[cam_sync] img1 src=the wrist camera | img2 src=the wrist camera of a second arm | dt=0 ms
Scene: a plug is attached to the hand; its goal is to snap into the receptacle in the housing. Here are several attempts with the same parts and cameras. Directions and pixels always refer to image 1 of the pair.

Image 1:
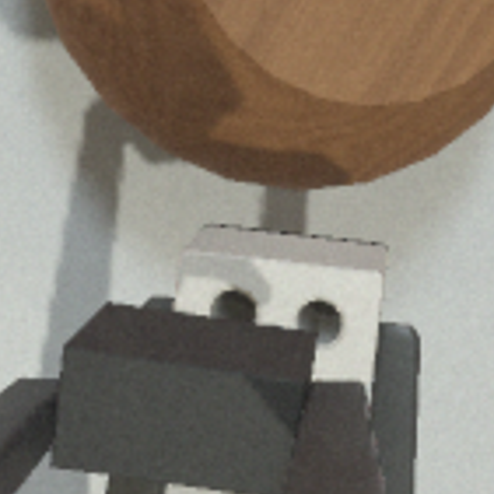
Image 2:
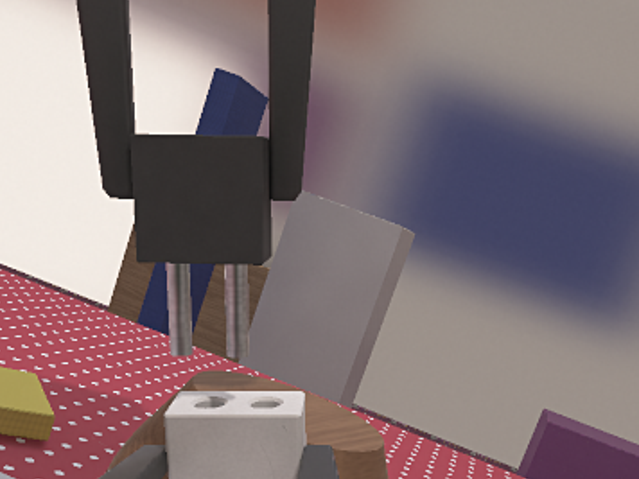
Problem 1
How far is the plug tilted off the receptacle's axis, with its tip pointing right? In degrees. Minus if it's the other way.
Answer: -1
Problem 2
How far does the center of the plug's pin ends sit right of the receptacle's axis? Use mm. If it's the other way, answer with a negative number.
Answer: -5.3
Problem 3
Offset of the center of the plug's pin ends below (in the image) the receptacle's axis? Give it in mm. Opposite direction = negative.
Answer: -0.5
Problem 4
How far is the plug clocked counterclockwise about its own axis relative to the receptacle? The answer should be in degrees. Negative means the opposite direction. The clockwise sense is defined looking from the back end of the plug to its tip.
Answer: -2
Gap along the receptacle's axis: 10.7 mm

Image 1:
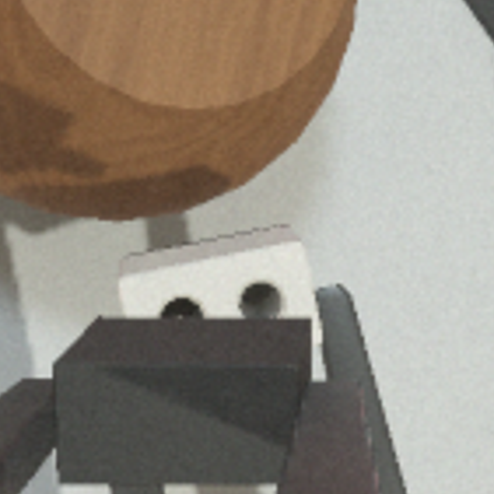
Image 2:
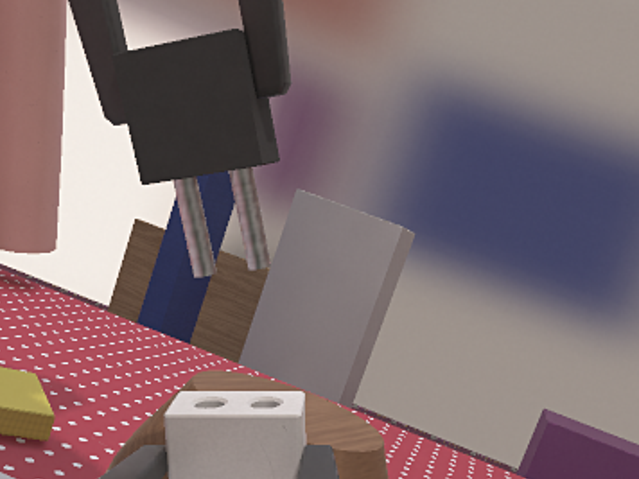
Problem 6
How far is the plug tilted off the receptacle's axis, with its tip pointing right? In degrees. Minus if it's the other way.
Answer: 9
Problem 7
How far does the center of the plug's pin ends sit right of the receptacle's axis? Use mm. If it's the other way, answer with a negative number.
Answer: -0.5
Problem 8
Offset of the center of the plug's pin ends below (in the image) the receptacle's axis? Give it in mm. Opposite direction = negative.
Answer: -2.0
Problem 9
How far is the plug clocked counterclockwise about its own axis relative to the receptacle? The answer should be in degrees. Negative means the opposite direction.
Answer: -10
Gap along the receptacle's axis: 28.0 mm

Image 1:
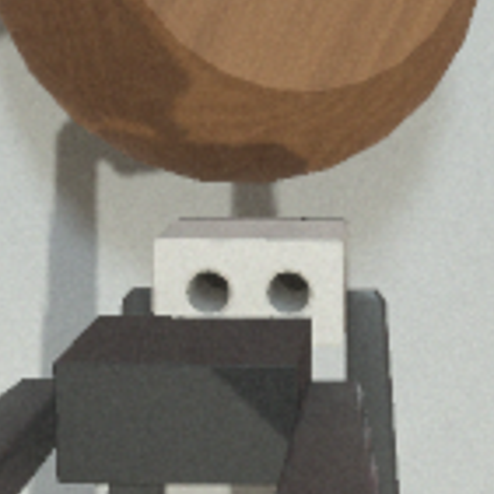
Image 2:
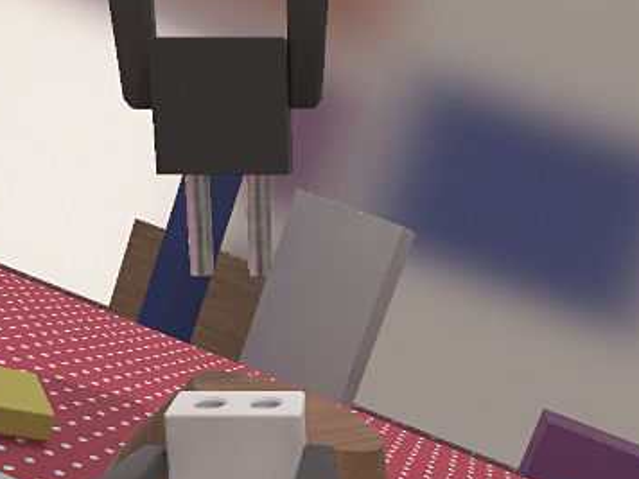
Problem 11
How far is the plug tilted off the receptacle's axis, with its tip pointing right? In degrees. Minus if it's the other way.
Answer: 0
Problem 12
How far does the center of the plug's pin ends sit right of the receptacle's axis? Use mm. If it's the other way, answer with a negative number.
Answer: 0.0
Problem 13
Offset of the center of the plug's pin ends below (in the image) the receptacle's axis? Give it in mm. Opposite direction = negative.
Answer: 0.0
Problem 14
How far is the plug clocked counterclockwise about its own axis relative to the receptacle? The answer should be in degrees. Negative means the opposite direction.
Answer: 0
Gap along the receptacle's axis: 27.7 mm

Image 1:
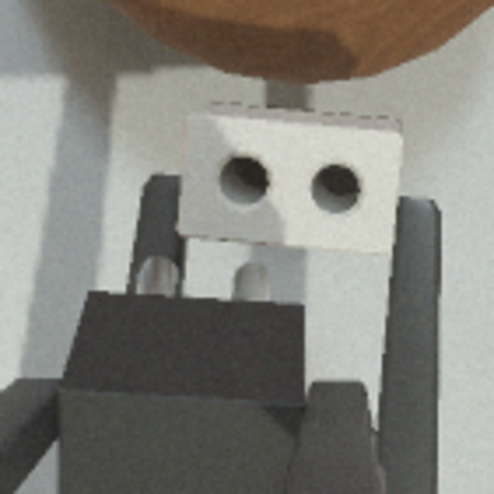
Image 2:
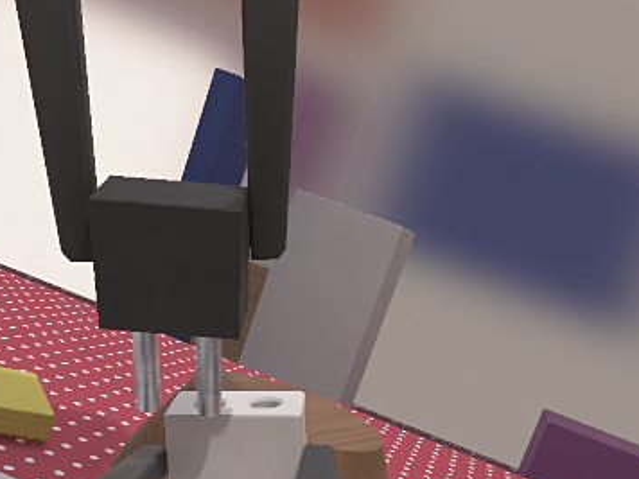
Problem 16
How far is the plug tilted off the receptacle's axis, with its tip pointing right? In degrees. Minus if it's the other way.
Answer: -3
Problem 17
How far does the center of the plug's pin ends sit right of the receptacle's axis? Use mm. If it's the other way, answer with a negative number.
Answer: -10.9
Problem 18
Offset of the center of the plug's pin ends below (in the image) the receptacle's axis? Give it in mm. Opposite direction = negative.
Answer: 11.4
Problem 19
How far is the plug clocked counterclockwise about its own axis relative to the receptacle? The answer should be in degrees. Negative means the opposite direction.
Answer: 0
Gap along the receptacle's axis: 2.9 mm
